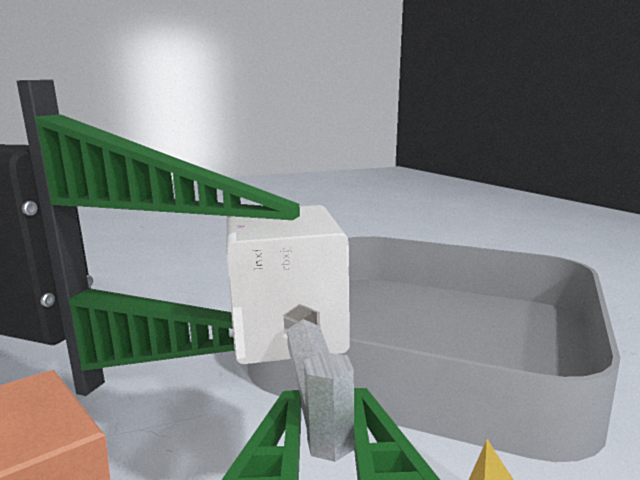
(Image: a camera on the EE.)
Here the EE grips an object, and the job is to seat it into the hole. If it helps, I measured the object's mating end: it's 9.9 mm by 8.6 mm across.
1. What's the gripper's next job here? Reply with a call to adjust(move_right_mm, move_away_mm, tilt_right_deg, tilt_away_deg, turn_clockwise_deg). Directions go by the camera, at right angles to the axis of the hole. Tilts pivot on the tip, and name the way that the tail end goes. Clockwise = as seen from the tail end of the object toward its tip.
adjust(0.2, 0.1, 0, 0, 0)

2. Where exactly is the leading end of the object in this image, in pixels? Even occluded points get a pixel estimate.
(303, 335)

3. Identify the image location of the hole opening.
(300, 324)

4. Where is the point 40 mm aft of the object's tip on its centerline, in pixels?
(332, 433)

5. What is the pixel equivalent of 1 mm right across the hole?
3.7

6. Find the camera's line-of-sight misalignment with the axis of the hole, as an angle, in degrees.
26.9°

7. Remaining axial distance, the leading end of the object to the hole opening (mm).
6.6 mm

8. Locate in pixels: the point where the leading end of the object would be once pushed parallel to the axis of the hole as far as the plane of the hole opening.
(300, 324)
